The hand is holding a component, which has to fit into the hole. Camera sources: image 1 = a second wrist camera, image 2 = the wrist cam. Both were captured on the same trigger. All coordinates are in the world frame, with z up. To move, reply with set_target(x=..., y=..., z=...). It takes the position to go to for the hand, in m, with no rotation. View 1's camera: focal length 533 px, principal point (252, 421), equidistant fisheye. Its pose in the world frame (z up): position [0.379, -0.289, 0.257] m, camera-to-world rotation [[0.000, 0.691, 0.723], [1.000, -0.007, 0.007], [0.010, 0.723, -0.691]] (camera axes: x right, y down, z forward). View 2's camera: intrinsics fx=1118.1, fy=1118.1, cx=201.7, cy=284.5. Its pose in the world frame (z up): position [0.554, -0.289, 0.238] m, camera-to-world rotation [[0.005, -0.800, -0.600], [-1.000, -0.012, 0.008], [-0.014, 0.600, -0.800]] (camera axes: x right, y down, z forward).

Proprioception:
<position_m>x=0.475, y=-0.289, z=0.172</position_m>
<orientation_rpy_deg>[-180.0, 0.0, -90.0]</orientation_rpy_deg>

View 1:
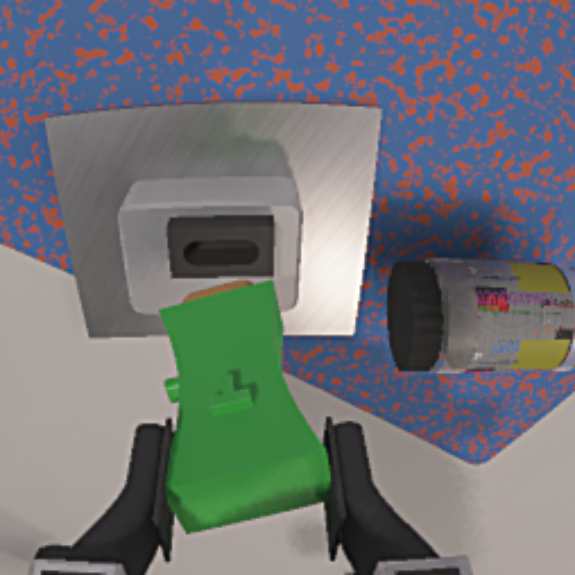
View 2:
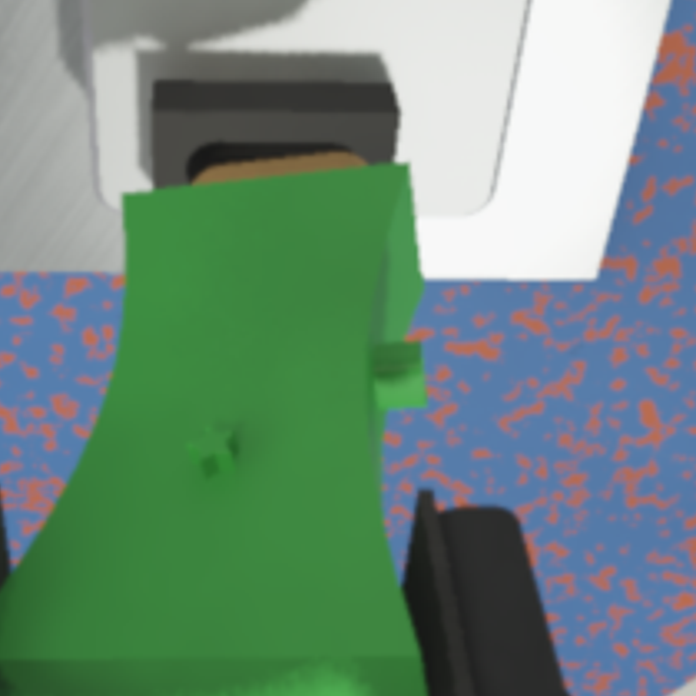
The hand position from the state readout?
x=0.475, y=-0.289, z=0.172
